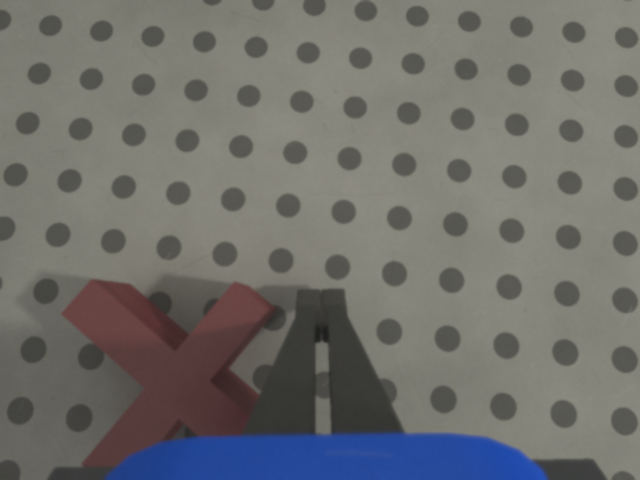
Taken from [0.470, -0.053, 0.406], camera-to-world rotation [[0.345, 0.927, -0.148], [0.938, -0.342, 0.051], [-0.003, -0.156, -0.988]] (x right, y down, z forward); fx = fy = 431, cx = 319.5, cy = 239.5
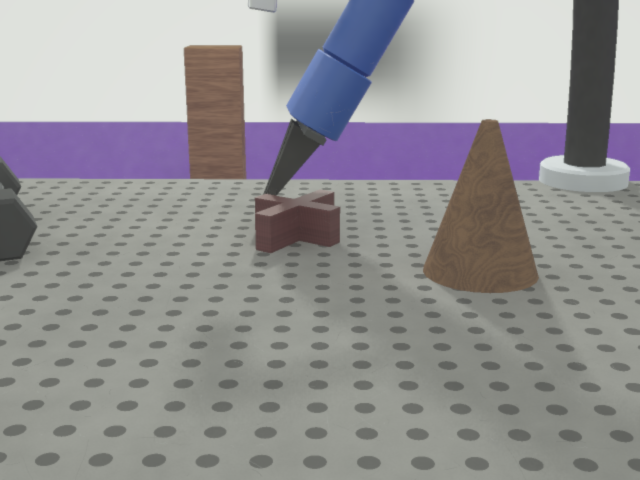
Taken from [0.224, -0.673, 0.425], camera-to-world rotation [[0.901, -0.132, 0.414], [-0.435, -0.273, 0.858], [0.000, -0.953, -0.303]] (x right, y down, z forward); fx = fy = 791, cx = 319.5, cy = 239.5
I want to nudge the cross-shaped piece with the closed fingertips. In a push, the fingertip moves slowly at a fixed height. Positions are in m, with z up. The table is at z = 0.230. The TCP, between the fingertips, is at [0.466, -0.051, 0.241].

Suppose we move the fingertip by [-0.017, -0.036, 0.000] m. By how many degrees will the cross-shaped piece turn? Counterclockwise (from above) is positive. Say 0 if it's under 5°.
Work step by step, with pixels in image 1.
The push goes from [321, 296] to [217, 287].
In image 1, it goes mostly left.
The center of mass is at [190, 377]. Projected to the push's height, it's at [194, 375].
The push's line passes above the center of mass.
Pushing left, above the center of mass, turns it counterclockwise.
Answer: 30

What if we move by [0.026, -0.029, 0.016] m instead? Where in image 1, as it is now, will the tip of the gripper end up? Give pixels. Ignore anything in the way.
[266, 400]

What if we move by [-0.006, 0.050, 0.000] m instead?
[435, 237]

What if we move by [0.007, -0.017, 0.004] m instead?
[284, 331]
